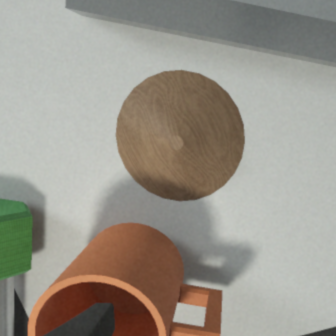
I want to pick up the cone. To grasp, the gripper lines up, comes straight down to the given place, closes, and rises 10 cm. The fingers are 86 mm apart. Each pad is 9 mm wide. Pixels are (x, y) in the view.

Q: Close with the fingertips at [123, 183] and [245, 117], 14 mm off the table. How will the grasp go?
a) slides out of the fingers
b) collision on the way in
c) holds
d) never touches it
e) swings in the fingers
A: a
